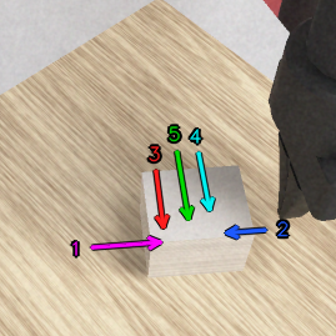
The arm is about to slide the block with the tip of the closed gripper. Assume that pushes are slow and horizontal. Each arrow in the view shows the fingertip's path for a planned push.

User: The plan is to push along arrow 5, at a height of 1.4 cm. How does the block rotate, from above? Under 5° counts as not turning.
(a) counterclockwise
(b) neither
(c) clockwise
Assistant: b
